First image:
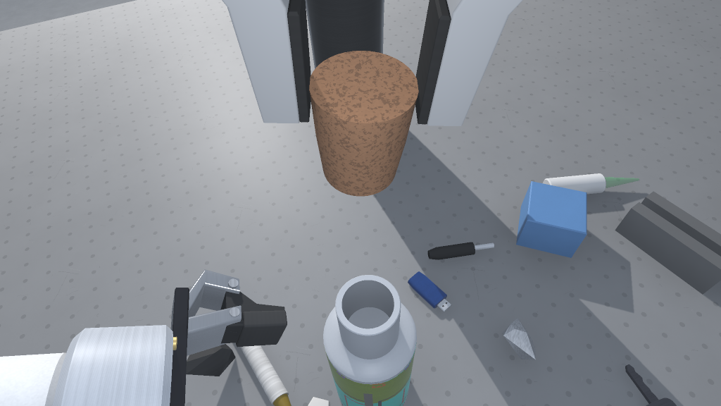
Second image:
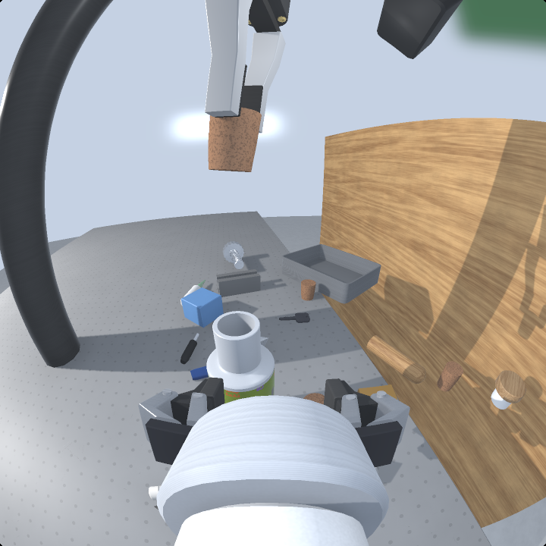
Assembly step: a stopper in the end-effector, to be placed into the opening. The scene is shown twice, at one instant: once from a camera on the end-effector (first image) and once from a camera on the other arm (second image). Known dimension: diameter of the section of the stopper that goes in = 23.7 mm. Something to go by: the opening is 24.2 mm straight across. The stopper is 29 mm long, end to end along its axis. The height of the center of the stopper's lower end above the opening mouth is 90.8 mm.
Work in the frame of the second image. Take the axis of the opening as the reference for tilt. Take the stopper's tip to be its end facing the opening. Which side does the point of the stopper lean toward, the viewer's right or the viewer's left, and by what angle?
The viewer's left, 6°

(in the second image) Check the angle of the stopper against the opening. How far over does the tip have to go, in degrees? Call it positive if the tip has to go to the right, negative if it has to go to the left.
+6°

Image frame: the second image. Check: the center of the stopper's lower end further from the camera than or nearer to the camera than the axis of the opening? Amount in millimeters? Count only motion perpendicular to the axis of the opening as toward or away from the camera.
nearer, 0.6 mm
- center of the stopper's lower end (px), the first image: [359, 166]
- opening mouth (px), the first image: [367, 303]
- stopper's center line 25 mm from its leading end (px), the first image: [363, 99]
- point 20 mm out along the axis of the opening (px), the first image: [366, 282]
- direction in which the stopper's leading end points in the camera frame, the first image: [-0.04, 0.57, 0.82]
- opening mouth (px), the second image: [236, 324]
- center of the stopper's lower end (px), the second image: [229, 170]
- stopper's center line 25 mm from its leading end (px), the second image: [234, 121]
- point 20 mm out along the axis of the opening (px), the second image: [233, 296]
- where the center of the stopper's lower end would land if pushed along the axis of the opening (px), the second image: [238, 324]
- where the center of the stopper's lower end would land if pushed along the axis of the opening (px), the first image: [368, 306]
